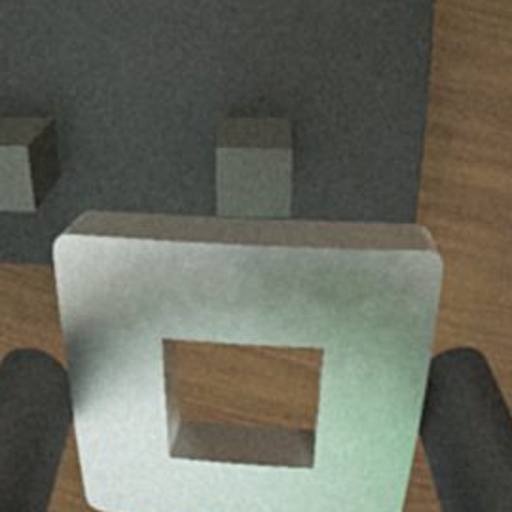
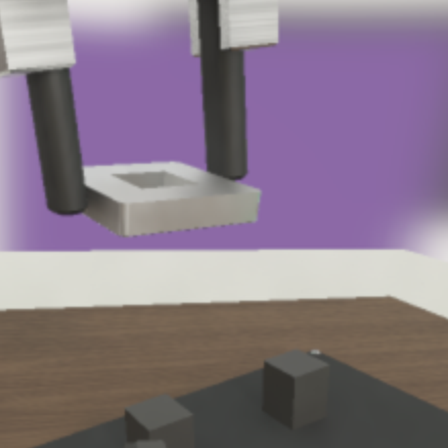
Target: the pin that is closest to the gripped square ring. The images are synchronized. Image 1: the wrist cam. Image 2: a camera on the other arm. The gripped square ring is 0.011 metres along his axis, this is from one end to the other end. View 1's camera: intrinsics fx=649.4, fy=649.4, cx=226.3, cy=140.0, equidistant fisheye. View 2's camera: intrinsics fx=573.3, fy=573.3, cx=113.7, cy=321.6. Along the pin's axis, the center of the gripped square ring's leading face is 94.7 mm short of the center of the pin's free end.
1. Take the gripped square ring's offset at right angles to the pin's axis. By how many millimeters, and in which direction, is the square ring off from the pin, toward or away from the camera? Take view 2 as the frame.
3 mm toward the camera

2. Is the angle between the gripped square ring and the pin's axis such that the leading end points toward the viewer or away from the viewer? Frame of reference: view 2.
Away

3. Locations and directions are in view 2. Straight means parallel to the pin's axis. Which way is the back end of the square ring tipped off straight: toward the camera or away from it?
The back end is tipped toward the camera.

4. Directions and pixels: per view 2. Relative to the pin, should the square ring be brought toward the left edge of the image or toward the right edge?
It should be brought toward the left edge.

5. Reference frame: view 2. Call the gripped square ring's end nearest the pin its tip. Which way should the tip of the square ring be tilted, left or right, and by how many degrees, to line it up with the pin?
Right, 7 degrees

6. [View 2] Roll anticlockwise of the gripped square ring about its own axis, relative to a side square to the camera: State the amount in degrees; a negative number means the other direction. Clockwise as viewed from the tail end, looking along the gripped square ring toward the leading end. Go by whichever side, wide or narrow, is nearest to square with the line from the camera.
32

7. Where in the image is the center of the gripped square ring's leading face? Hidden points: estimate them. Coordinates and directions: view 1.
(248, 371)

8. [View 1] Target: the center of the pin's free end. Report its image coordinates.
(253, 183)

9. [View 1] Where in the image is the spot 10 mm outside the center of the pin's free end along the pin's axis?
(253, 196)

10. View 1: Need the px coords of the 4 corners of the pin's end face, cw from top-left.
(215, 148), (292, 148), (290, 217), (217, 216)

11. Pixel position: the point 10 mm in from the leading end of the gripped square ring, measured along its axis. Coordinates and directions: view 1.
(242, 403)

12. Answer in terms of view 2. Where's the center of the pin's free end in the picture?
(158, 411)

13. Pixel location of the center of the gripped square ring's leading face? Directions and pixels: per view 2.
(151, 208)

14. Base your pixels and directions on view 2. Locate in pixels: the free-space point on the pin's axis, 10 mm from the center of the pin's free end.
(157, 392)

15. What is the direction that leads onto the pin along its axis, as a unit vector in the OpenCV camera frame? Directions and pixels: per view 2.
[0.08, 0.92, 0.39]

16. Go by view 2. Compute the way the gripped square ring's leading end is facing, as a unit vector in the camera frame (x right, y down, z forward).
[-0.04, 0.90, 0.44]

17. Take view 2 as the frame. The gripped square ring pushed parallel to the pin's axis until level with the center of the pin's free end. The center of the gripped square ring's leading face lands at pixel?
(162, 414)

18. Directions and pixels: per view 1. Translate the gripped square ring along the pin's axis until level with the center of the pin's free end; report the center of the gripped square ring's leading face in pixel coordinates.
(253, 171)
